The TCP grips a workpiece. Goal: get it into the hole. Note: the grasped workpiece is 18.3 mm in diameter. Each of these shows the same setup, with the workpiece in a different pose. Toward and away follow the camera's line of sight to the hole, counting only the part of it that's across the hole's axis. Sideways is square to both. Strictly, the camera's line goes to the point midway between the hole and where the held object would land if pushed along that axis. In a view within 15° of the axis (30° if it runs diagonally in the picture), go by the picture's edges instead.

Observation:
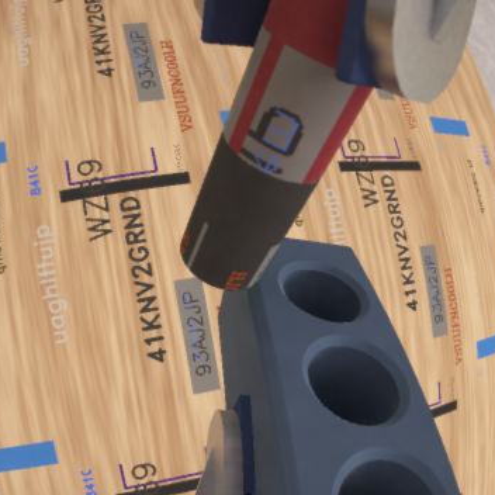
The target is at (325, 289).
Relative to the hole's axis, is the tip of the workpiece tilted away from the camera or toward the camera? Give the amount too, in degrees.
Away, 11°
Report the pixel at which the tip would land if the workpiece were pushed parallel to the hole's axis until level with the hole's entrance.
(218, 273)

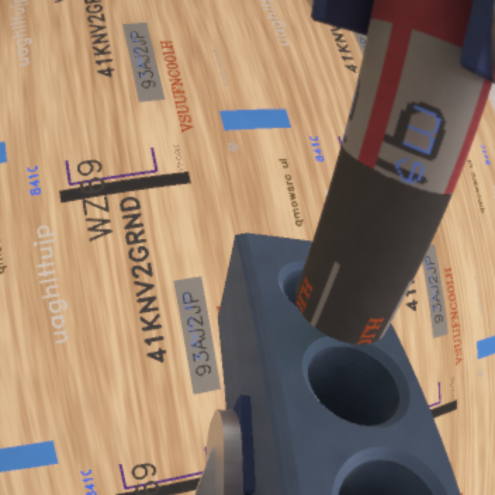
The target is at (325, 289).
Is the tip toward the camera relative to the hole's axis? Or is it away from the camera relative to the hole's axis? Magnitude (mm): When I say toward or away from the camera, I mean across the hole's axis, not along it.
Toward, 18 mm
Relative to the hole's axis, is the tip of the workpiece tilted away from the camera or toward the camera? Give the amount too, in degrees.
0°
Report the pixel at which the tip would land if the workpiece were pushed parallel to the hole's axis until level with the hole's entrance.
(326, 343)

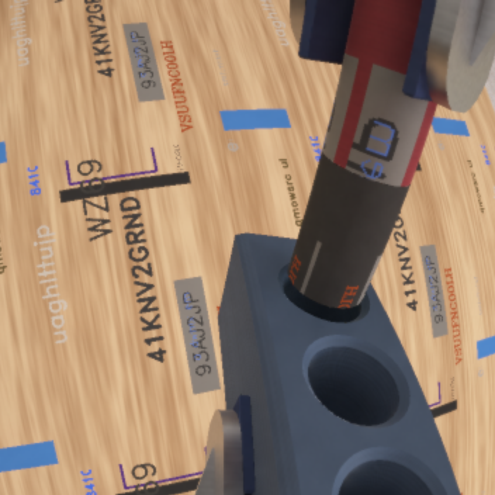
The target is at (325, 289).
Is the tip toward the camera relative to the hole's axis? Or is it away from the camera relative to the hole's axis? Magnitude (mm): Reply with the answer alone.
0 mm
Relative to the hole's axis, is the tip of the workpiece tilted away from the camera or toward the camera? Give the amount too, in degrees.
0°
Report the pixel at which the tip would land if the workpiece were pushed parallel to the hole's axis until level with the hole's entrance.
(323, 289)

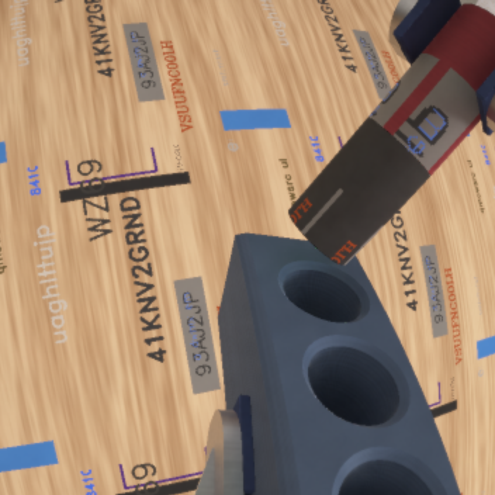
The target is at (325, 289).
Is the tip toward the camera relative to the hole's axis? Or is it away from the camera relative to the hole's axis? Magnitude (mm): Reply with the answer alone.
Away, 7 mm
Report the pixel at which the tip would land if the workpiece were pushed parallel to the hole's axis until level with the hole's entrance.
(308, 265)

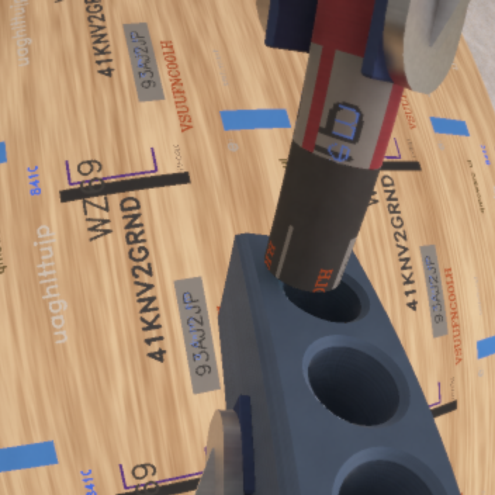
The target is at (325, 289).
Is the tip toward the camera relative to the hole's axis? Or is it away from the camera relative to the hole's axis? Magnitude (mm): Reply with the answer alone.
Away, 1 mm
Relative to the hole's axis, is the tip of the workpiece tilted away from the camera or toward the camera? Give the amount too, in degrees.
0°
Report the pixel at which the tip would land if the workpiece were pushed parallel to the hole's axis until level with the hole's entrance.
(299, 276)

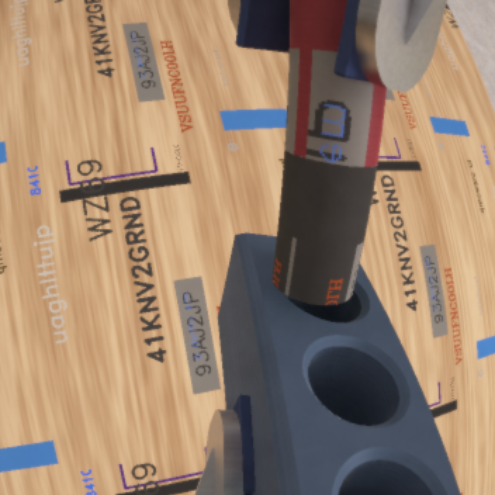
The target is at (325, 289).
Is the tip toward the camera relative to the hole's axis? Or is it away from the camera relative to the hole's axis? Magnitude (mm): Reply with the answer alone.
Toward, 3 mm
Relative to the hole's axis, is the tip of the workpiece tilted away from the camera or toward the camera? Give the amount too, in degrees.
Toward, 4°
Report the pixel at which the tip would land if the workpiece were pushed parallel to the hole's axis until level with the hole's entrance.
(310, 291)

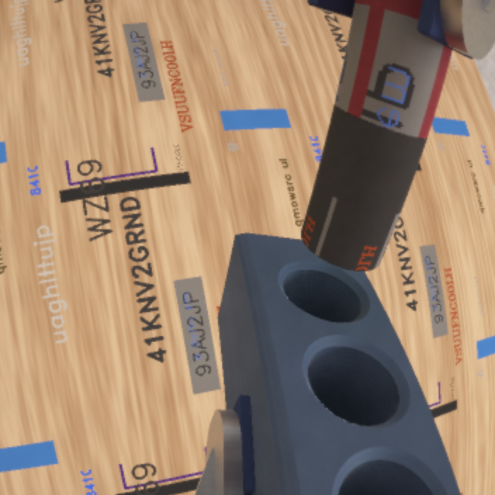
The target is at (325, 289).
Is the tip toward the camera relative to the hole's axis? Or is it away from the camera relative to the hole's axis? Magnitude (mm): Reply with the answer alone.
0 mm
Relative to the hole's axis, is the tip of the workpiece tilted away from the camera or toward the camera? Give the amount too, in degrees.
0°
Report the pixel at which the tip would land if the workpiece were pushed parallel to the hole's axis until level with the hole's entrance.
(325, 289)

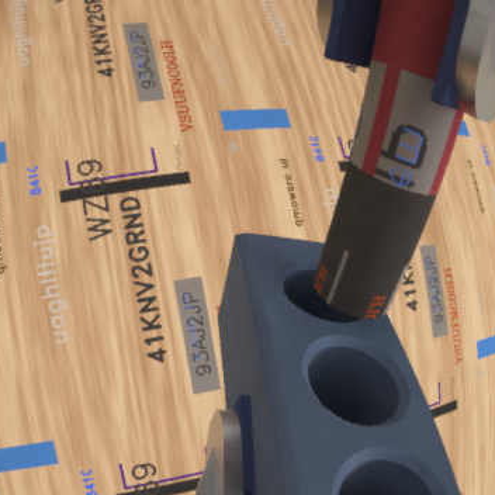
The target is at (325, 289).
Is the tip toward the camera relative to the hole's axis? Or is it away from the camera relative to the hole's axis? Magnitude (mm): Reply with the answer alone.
Toward, 1 mm
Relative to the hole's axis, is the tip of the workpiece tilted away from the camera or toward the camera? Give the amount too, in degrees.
0°
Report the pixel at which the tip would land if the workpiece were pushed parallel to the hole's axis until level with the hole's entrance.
(347, 301)
